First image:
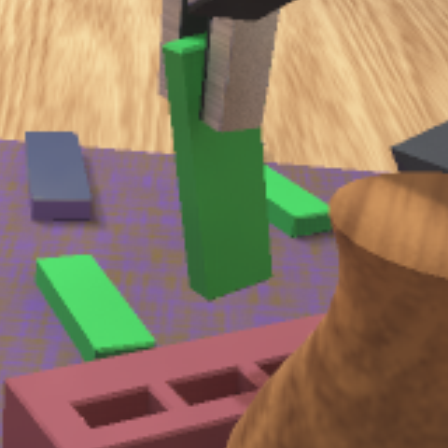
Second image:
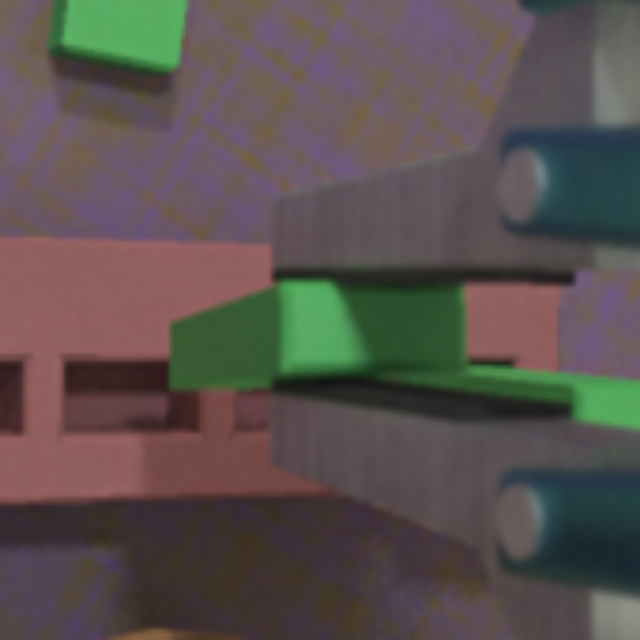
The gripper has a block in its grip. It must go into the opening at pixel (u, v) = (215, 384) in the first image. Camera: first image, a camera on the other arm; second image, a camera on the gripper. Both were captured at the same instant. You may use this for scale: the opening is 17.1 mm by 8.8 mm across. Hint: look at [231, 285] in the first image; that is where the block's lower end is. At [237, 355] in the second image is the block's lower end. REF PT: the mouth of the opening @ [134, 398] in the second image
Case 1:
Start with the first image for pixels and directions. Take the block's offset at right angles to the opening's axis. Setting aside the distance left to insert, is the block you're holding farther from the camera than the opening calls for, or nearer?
Farther

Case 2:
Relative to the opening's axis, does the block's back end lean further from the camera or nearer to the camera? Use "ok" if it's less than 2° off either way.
ok

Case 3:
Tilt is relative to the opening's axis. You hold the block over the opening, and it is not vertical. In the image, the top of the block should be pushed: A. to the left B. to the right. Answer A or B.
B

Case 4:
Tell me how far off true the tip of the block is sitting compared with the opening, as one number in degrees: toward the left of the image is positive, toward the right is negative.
-11°

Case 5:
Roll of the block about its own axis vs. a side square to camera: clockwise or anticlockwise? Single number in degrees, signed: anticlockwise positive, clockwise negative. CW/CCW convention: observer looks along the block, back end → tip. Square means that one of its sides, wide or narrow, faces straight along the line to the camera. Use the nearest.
30
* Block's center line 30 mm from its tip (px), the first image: [218, 148]
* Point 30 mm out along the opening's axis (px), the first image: [229, 254]
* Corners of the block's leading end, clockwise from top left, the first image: [195, 291], [252, 270], [267, 280], [209, 301]
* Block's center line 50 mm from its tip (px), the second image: [371, 328]
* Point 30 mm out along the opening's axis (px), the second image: [227, 417]
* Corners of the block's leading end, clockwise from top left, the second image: [174, 330], [298, 329], [299, 381], [175, 382]
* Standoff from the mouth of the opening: 19.4 mm
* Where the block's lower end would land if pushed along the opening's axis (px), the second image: [177, 348]
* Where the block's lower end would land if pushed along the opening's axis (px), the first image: [222, 366]
